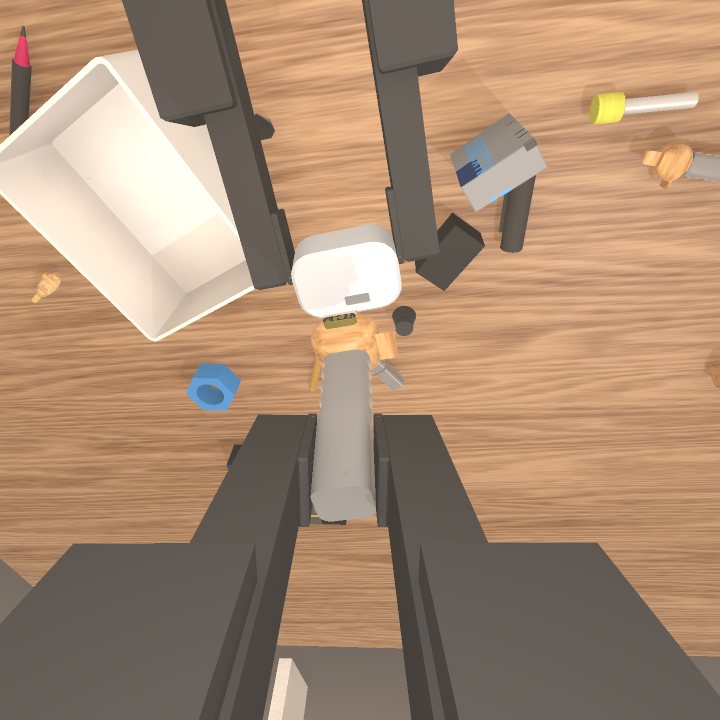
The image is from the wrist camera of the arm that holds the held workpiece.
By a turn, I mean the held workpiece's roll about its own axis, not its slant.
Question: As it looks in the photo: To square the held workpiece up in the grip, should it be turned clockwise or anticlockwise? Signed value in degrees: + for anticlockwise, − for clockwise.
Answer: -12
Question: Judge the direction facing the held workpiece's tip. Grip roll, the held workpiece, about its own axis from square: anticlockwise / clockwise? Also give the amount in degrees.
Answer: 12 degrees clockwise
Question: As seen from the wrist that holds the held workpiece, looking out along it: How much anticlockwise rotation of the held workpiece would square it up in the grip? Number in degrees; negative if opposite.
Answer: -12
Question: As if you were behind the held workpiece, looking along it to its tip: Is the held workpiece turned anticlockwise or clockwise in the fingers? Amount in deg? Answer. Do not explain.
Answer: 12 degrees anticlockwise
